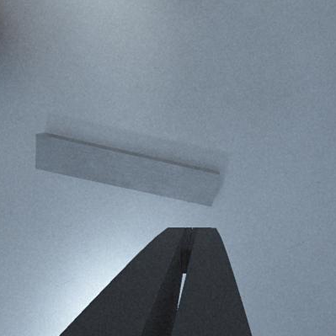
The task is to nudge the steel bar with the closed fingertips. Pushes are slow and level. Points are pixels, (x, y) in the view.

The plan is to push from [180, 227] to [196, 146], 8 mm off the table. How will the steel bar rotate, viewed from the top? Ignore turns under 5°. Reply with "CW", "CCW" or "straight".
CCW
